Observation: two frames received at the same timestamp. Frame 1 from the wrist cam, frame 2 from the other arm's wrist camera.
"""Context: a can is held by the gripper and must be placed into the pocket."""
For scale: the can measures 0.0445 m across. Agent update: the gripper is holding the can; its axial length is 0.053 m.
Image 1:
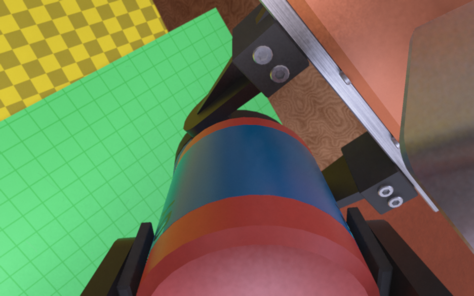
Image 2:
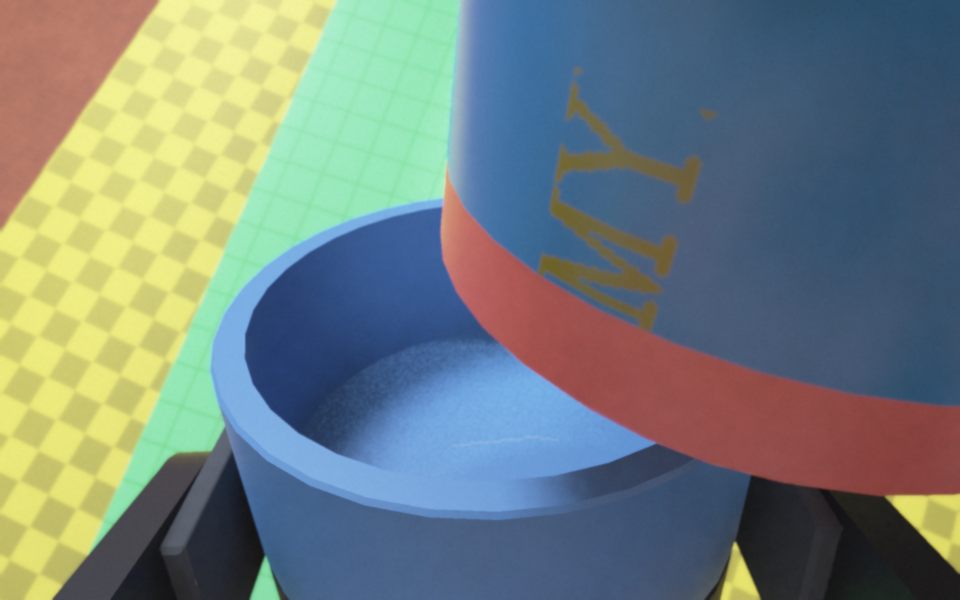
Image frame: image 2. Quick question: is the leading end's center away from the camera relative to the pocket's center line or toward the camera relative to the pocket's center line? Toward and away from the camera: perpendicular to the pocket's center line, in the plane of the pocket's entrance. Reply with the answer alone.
toward
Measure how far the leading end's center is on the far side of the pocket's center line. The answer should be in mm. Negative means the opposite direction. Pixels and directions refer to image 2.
-12.8
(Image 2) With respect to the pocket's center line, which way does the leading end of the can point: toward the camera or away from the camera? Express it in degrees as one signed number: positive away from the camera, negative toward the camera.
1
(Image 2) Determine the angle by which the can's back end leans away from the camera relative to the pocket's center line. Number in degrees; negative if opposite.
-1
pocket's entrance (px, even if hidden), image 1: [243, 213]
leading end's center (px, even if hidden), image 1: [246, 181]
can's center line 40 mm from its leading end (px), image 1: [253, 278]
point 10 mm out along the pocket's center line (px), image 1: [246, 233]
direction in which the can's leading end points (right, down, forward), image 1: [-0.01, -0.42, 0.91]
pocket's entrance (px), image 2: [490, 301]
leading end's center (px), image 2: [729, 280]
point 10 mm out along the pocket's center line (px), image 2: [487, 214]
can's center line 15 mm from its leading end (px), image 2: [800, 85]
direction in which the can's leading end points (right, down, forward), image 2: [-0.10, 0.82, 0.56]
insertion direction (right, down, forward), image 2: [0.04, 0.84, 0.53]
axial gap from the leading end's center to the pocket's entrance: 11.3 mm
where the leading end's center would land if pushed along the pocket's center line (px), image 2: [708, 394]
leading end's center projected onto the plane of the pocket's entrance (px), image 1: [242, 161]
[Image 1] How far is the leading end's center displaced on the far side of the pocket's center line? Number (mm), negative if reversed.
-24.2
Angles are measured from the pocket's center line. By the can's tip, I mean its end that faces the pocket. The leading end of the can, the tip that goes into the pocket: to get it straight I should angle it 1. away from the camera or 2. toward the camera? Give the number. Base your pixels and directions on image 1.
2
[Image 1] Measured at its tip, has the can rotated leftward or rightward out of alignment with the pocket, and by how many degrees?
Rightward, 3°
